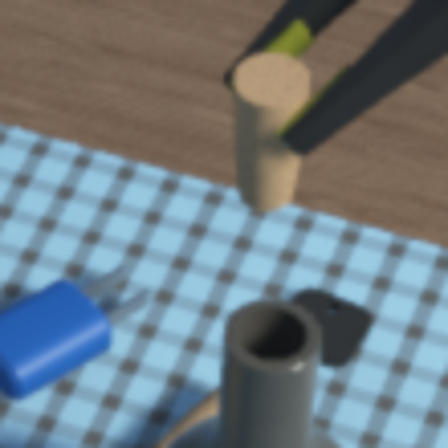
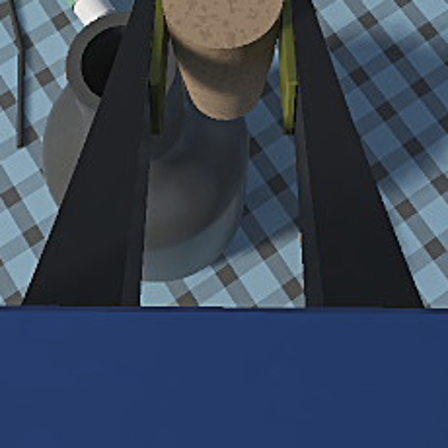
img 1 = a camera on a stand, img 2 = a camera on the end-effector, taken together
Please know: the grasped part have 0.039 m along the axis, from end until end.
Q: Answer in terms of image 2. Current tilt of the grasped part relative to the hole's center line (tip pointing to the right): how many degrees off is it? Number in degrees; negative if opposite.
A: 1

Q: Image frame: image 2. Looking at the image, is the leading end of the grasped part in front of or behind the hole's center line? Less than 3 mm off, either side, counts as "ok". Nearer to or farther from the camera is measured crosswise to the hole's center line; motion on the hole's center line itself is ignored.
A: In front

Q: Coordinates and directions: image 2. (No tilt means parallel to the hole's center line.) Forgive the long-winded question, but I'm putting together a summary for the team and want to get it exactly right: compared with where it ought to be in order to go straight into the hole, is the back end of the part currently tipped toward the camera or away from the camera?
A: Away

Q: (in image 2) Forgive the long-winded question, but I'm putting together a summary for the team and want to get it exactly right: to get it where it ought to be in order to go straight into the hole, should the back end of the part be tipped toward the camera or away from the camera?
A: Toward
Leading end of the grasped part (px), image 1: [265, 190]
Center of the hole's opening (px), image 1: [272, 334]
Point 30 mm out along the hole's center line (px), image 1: [279, 252]
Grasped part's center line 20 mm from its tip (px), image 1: [268, 135]
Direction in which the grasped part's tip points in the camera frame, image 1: [0.09, 0.65, 0.76]
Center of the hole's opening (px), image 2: [121, 63]
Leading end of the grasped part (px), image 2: [225, 84]
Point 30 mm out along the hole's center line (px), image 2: [106, 9]
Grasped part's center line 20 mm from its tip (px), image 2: [224, 42]
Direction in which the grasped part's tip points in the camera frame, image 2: [0.02, 0.42, 0.91]
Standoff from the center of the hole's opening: 24.9 mm
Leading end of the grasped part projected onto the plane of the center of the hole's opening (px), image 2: [225, 121]
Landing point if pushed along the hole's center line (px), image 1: [259, 258]
